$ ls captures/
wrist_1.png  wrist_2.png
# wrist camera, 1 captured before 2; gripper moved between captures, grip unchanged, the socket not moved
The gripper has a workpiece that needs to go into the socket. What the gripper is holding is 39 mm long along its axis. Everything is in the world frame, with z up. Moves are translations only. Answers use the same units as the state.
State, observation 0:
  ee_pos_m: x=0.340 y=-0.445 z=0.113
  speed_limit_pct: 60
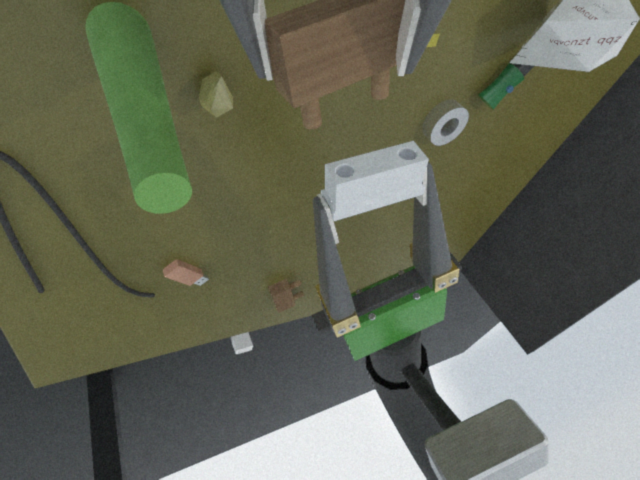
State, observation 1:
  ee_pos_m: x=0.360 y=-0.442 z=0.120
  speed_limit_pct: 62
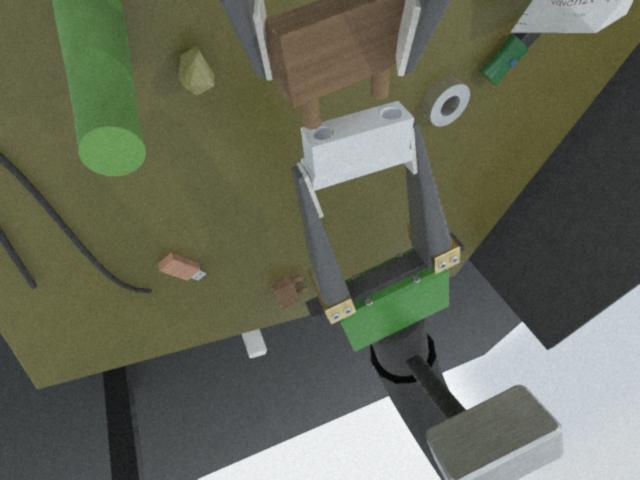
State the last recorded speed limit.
62%
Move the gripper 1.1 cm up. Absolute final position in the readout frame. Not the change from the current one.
x=0.360 y=-0.442 z=0.131
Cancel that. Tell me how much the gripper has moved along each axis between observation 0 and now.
x=0.020 y=0.003 z=0.007
